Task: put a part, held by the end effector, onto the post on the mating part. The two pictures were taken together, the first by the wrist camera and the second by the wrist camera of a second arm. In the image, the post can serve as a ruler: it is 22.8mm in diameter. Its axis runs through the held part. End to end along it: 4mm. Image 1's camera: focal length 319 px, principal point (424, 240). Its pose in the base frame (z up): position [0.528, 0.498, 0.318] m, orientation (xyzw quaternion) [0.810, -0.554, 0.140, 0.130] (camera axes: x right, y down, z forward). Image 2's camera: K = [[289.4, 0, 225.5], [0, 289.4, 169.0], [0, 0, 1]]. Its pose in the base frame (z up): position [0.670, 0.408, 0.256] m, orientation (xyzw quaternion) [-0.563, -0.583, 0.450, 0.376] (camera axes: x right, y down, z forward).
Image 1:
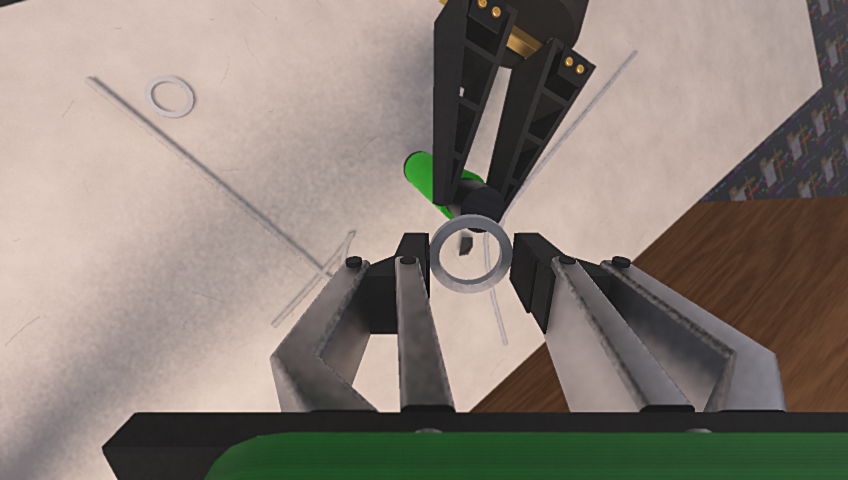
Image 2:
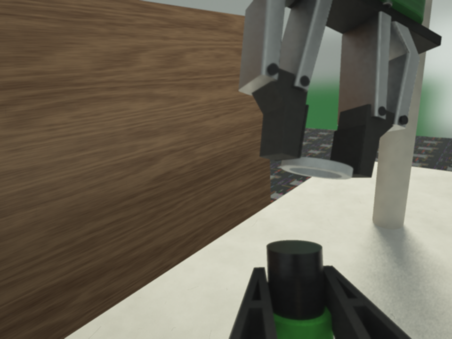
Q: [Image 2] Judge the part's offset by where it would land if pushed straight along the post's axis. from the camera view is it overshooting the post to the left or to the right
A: to the right
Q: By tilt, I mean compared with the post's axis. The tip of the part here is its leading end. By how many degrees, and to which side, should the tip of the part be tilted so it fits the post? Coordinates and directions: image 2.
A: 11° to the right
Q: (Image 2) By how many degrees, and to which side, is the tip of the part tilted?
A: 11° to the left
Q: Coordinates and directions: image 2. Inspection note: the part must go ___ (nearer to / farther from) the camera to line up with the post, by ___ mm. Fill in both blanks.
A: Nearer to, 16.9 mm
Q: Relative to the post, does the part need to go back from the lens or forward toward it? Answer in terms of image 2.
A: Forward toward the lens, 16.9 mm.
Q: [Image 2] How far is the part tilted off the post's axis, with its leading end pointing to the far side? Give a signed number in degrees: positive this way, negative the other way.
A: -9
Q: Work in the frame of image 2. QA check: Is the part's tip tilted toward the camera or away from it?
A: The tip is tilted 9° toward the camera.
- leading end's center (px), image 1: (469, 252)
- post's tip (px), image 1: (482, 210)
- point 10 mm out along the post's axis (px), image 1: (491, 216)
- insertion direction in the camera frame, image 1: [-0.24, -0.35, 0.90]
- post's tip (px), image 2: (293, 246)
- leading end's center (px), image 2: (314, 173)
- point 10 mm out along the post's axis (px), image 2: (292, 222)
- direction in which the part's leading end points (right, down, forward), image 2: [-0.18, 0.98, -0.10]
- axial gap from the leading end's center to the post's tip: 29.9 mm
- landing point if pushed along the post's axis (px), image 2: (317, 237)
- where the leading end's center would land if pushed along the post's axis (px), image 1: (445, 228)
